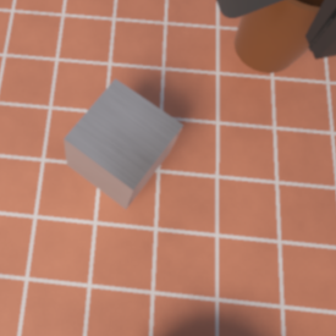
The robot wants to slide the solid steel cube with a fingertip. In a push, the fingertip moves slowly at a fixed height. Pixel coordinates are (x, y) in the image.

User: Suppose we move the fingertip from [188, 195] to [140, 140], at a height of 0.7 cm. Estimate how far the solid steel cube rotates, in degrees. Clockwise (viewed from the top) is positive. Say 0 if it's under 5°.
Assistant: -42
